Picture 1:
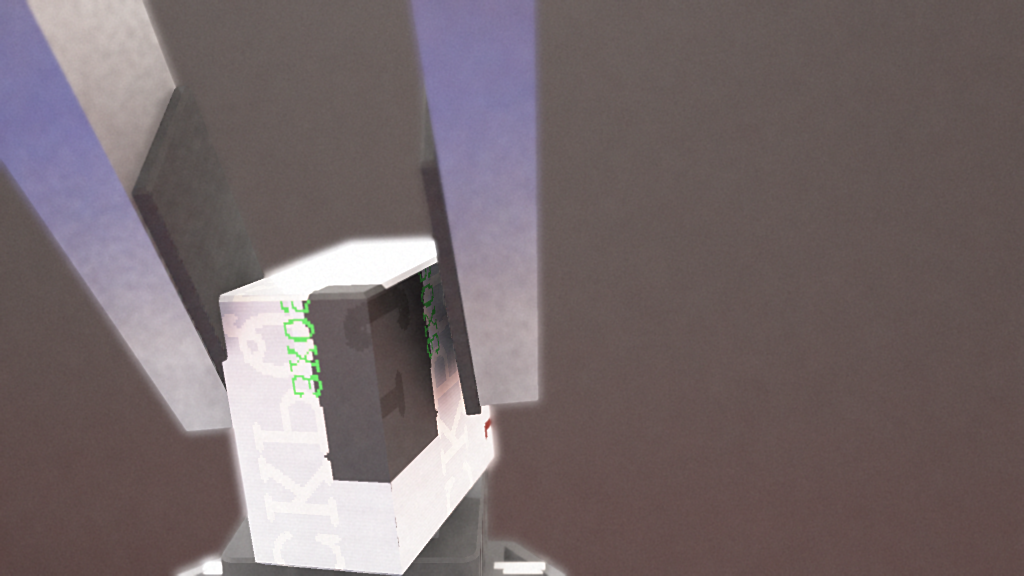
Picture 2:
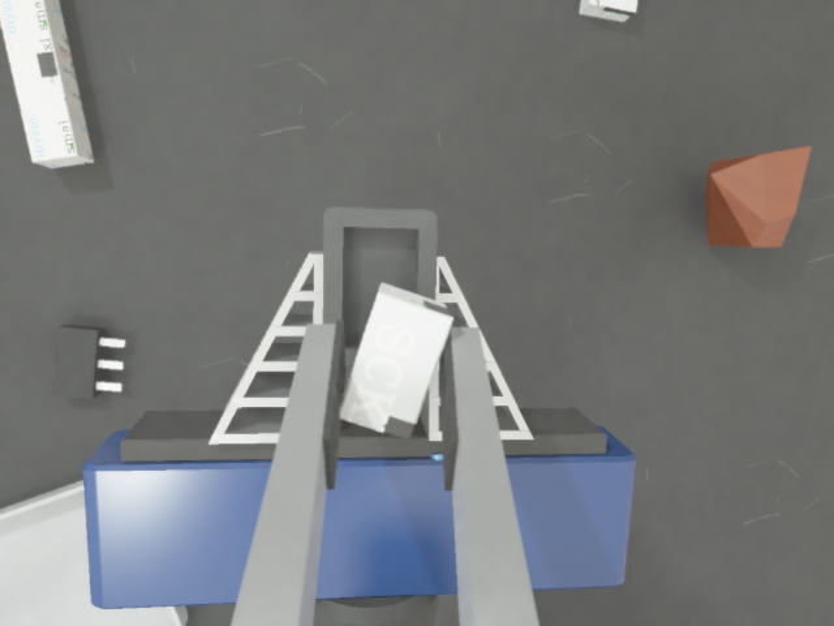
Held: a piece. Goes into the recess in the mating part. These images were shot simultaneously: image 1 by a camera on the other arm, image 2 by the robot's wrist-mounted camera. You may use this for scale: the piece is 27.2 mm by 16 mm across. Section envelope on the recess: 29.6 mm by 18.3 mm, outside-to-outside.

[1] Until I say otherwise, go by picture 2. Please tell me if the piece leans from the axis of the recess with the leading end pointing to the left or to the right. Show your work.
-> Leading end at [394, 345]
20 mm back along its center line: [394, 361]
If it were straight, that would be at [403, 361]
The difference has a component of 8.6 px to the left
At about 4.65 px/mm, that's 8.6 / 4.65 = 1.8 mm
Its rear end leans asin(1.8 / 20) = 5° that way, so its leading end points to the right
So: right
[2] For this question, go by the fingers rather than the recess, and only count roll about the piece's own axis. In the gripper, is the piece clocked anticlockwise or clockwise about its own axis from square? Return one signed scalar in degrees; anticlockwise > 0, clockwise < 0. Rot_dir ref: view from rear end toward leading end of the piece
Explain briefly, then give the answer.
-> Across its leading end, its midline runs from [365, 336] to [423, 355]
Square in the fingers, that would run from [363, 345] to [425, 346]
So it's rolled about 18° clockwise
So: -18
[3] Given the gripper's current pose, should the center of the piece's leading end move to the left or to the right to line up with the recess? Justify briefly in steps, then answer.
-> Leading end at [394, 345], recess at [380, 289]
Gap along the axis ≈ 2.9 mm
Pushed straight in, it lands at [393, 343]
Its miss has a component of 13.0 px to the right
Scale that way ≈ 4.07 px/mm
Offset = 13.0 / 4.07 = 3.2 mm
So: left
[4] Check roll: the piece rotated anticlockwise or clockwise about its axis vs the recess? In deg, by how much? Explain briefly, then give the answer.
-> Across its leading end, its midline runs from [365, 336] to [423, 355]
Matched to the recess, that would run from [363, 345] to [425, 346]
So it's rolled about 18° clockwise
So: clockwise, 18°
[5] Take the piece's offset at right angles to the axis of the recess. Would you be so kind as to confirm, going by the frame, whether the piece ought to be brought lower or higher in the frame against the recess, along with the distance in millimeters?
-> Higher, 13.6 mm
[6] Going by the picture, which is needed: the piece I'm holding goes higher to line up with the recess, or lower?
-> higher
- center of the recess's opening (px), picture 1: [375, 481]
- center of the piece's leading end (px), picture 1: [388, 507]
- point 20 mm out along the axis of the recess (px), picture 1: [370, 327]
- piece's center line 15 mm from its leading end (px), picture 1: [371, 378]
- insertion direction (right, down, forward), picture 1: [0.00, 0.98, 0.21]
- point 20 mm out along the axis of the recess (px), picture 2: [386, 297]
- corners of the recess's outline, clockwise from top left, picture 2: [343, 226], [419, 228], [415, 348], [341, 348]
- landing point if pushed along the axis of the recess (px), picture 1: [389, 532]
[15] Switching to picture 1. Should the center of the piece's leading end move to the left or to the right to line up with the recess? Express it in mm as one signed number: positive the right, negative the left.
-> -1.4
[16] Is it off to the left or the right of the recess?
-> right
